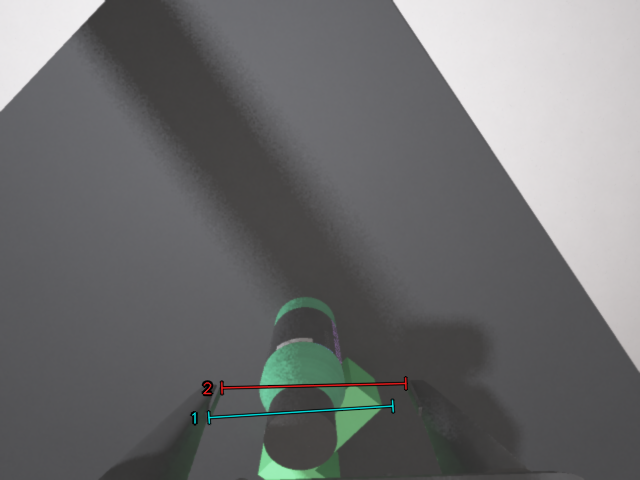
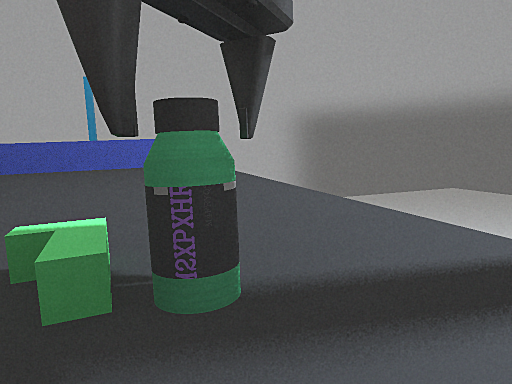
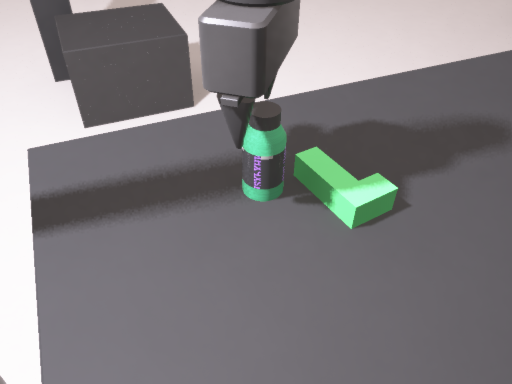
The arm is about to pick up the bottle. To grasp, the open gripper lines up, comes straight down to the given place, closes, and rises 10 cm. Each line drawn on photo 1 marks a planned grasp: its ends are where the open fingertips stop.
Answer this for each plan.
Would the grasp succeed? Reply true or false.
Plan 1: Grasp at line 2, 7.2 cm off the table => false
